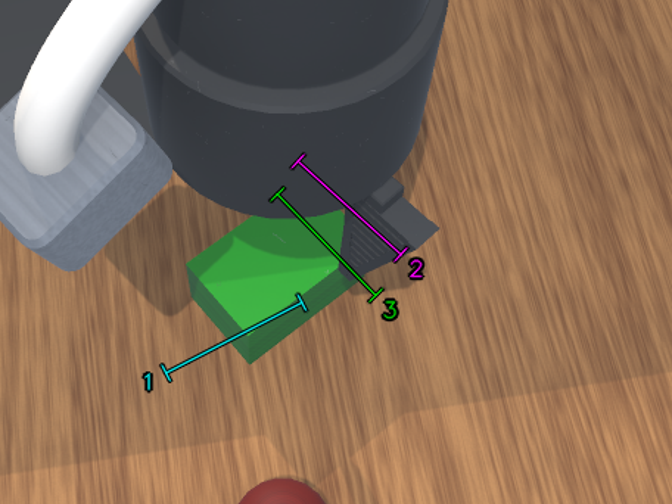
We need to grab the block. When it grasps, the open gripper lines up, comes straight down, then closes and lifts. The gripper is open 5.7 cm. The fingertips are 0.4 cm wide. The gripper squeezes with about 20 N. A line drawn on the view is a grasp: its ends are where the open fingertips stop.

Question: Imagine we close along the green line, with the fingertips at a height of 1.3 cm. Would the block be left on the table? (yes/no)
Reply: no
